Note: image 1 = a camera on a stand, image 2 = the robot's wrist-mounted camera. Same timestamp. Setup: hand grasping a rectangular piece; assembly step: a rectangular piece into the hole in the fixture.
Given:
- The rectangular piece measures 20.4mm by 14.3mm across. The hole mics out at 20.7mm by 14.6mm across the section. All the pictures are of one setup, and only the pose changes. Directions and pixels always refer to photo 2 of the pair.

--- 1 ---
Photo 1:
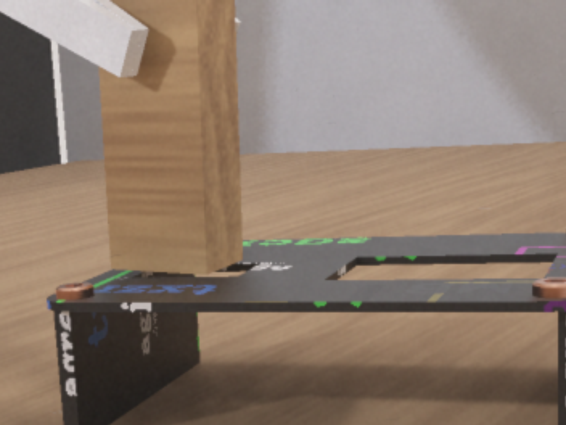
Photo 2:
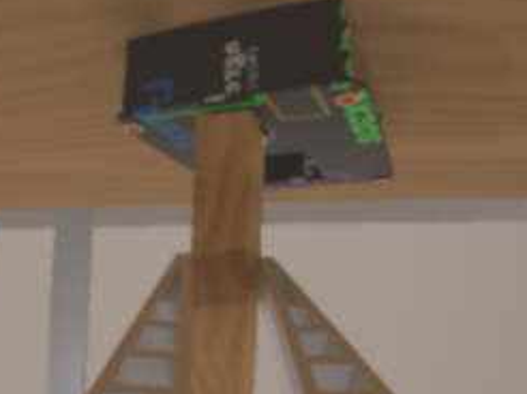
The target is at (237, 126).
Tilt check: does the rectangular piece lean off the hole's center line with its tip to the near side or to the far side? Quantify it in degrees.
near side, 3 degrees

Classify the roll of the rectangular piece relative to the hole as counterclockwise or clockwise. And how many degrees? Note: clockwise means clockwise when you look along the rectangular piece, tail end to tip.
clockwise, 9 degrees
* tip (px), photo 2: (232, 125)

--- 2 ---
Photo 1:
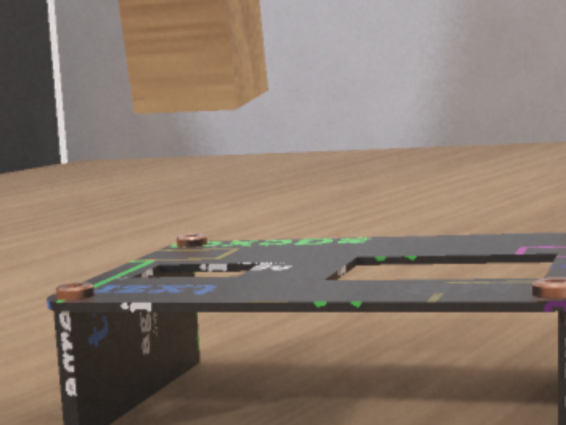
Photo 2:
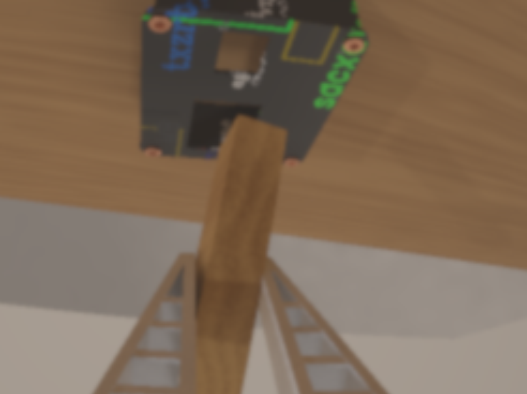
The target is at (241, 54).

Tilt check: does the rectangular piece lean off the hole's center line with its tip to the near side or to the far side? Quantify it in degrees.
far side, 2 degrees

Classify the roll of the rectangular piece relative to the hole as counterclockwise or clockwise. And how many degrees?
clockwise, 7 degrees
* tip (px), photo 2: (251, 139)

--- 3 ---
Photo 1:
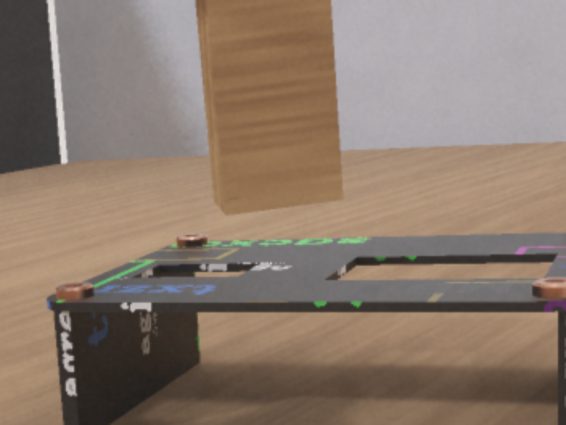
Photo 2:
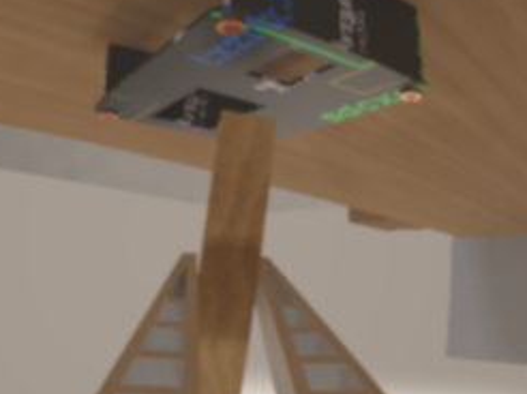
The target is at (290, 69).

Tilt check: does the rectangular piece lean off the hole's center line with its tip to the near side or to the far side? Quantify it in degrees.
far side, 3 degrees

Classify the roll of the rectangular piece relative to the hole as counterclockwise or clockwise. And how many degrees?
counterclockwise, 27 degrees
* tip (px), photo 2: (245, 127)
